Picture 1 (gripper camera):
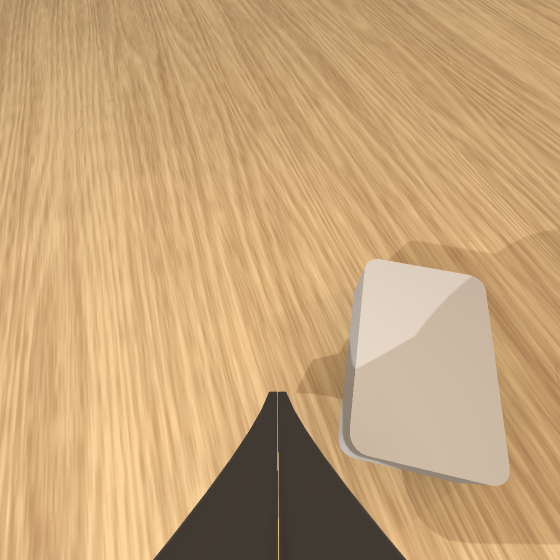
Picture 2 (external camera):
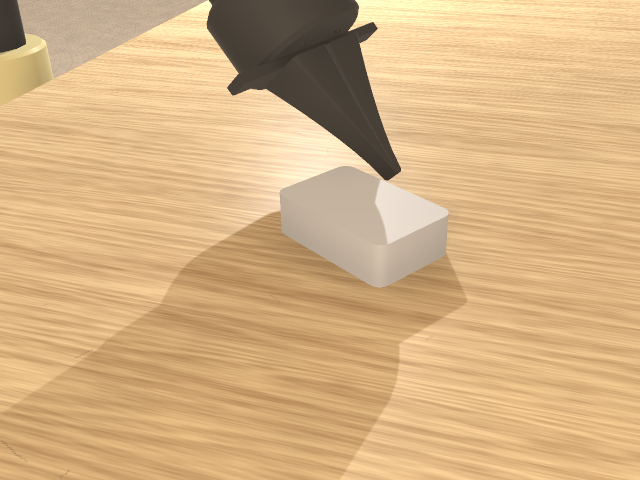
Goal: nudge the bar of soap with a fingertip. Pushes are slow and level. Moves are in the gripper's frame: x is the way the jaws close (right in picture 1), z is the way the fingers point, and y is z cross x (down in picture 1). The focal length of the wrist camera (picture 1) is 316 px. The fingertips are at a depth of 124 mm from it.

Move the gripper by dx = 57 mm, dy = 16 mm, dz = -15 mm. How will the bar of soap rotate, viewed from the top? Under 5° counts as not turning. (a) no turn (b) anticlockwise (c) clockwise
b

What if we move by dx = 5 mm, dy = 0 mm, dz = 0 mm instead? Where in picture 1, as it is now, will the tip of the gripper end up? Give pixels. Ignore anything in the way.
(289, 400)

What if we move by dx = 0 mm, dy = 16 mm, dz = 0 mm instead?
(277, 435)

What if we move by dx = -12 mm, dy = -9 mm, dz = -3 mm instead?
(244, 385)

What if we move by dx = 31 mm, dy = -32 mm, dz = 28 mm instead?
(344, 301)
